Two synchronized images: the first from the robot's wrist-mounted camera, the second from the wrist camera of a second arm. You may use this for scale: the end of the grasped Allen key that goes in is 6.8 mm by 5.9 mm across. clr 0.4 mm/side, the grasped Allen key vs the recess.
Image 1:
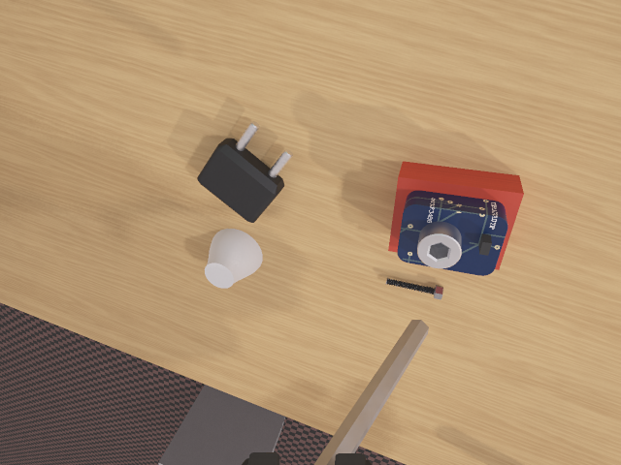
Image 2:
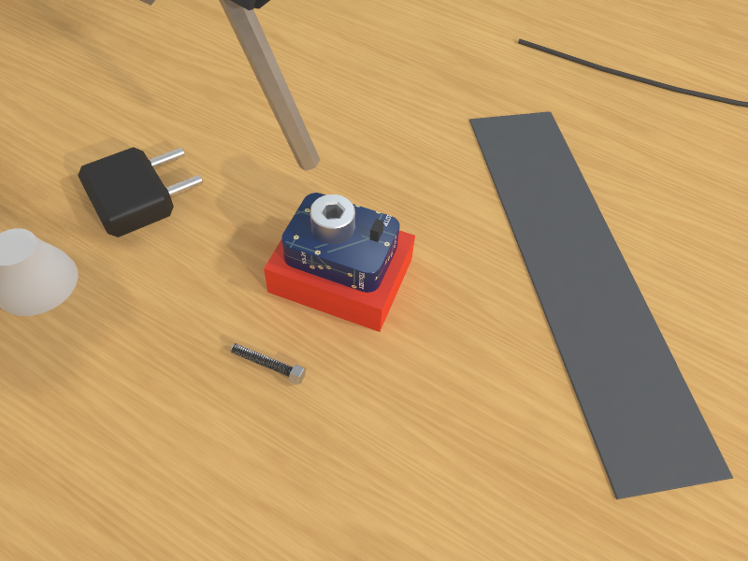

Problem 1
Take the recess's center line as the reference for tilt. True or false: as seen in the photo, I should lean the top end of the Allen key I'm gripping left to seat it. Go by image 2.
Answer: False
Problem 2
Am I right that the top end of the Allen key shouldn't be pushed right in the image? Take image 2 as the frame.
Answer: No
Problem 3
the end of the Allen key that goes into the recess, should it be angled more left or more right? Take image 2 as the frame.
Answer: left
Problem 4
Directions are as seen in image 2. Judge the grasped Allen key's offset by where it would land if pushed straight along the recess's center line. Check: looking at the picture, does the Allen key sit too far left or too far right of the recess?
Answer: Too far left
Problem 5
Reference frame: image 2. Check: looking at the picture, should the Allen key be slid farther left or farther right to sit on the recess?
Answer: Farther right
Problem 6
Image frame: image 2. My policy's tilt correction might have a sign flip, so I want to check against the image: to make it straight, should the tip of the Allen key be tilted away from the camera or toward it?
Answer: The tip should be tilted away from the camera.
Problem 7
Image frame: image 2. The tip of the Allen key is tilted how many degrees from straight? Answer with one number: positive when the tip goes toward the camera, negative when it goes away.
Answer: +6°
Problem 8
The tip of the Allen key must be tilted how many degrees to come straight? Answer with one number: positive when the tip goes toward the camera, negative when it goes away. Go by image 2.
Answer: -6°
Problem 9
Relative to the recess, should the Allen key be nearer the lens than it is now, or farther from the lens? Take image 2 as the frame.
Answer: Farther
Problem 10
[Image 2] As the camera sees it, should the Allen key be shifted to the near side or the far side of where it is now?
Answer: the far side
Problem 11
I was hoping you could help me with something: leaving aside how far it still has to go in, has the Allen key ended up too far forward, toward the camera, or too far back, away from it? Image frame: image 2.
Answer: forward
